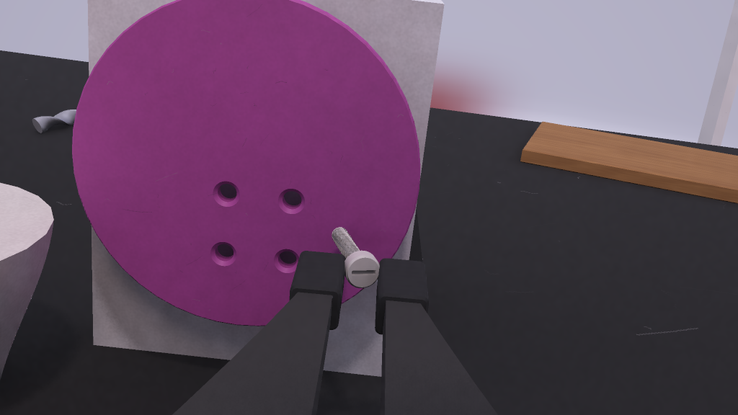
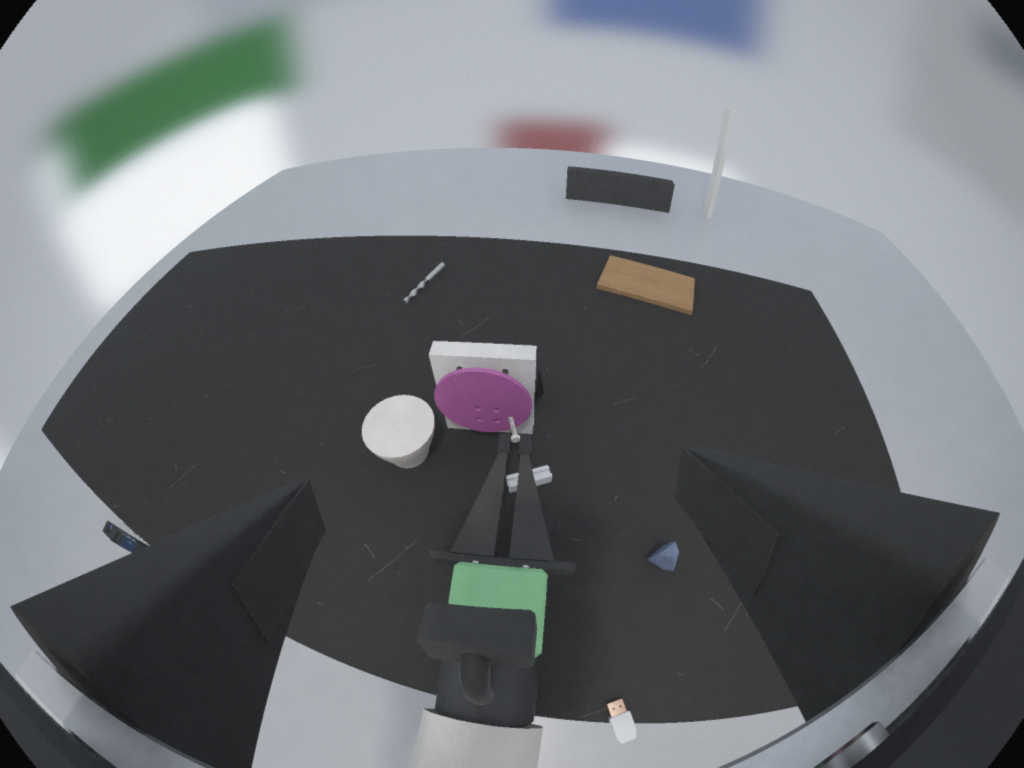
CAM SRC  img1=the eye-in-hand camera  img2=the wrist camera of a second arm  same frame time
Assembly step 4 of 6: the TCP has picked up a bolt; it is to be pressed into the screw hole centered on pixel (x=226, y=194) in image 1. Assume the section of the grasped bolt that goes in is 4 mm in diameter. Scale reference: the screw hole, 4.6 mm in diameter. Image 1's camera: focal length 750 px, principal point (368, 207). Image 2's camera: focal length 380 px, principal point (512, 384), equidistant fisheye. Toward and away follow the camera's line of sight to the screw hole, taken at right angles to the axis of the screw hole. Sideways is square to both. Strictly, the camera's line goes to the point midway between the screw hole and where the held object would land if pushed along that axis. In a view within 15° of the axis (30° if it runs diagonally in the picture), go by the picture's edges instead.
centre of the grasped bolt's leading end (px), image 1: (339, 234)
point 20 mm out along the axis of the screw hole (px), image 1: (207, 223)
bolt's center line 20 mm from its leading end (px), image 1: (360, 267)
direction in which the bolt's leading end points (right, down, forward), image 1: [-0.26, -0.32, 0.91]
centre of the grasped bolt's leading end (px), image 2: (510, 418)
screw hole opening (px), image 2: (478, 408)
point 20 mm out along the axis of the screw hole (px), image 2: (474, 428)
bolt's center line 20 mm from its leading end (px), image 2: (515, 437)
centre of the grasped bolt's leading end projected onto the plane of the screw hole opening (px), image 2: (511, 415)
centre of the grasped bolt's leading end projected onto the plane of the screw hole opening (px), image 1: (340, 229)

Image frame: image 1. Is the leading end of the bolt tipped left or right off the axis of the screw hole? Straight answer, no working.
left

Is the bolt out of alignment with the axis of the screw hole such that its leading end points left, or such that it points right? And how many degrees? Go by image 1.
left, 15°

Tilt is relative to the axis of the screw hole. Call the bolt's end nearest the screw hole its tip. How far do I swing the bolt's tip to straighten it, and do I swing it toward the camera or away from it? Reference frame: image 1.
7°, toward the camera

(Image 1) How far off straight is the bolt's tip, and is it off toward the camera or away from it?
7°, away from the camera

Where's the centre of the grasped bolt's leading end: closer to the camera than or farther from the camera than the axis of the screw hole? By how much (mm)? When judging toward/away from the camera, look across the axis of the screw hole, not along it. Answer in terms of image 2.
farther, 2 mm
